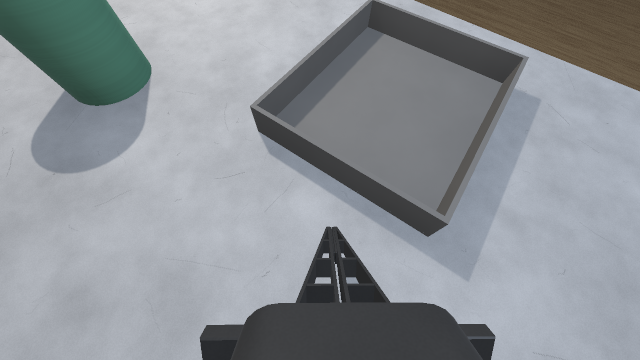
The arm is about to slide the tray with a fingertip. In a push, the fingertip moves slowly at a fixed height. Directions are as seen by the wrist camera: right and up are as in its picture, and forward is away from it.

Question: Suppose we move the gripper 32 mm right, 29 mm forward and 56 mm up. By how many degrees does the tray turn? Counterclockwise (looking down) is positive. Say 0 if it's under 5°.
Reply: 0
